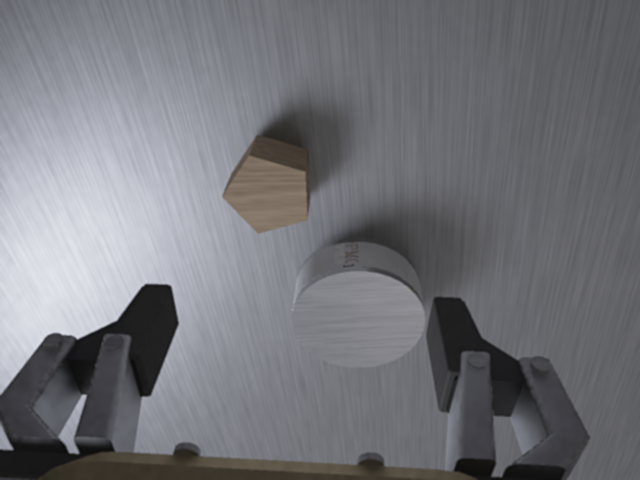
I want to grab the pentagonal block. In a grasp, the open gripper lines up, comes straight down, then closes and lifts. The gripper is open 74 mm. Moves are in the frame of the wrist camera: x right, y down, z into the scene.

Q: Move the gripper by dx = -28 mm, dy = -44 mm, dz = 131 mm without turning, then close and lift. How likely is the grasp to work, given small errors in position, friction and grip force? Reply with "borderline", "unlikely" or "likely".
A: borderline

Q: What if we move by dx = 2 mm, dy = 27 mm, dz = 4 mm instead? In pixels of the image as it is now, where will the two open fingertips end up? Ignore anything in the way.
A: (187, 392) and (434, 405)

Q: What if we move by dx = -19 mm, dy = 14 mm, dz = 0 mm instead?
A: (111, 351) and (363, 364)
